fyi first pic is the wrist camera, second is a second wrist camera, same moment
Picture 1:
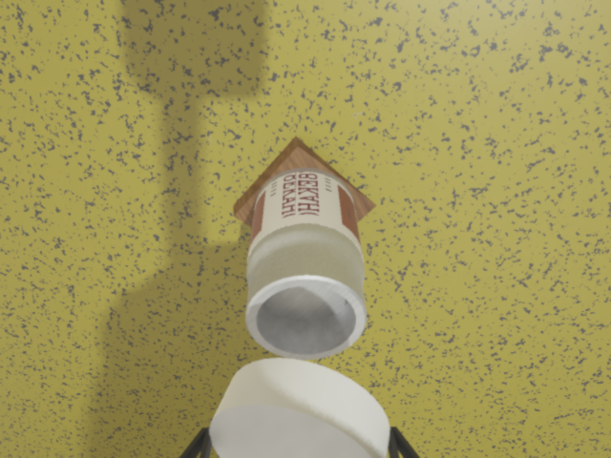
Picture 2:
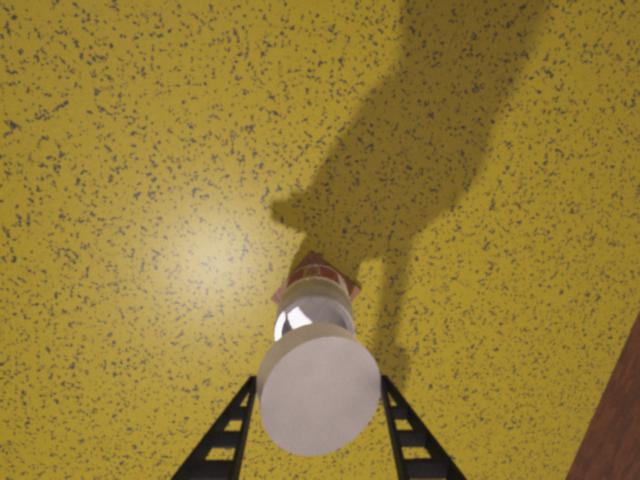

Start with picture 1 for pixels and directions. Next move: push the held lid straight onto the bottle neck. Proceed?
No. Swing the held lid's back end 17° right, pivoting on its leading end. Move the held lid 2.1 mm to the far side. Then guide it straight on.
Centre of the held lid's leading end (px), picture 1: (307, 413)
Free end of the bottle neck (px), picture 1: (306, 322)
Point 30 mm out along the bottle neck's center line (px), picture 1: (307, 392)
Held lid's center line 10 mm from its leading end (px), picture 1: (297, 443)
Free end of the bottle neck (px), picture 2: (314, 335)
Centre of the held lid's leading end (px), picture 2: (313, 376)
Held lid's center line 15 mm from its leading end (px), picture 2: (323, 396)
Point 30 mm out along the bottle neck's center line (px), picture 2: (313, 362)
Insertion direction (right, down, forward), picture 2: [-0.01, -0.13, 0.99]
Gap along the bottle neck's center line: 38.6 mm
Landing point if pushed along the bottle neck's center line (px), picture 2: (314, 338)
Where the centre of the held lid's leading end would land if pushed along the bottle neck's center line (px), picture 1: (306, 318)
